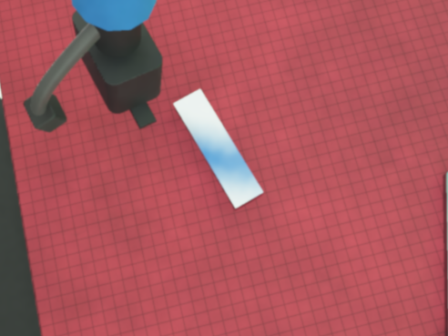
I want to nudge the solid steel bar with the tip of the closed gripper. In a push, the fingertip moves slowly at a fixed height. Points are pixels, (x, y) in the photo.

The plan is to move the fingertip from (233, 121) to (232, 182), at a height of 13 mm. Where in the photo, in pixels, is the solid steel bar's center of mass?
(217, 149)

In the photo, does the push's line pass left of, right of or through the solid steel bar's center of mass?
Right of it

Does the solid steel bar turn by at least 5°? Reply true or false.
true
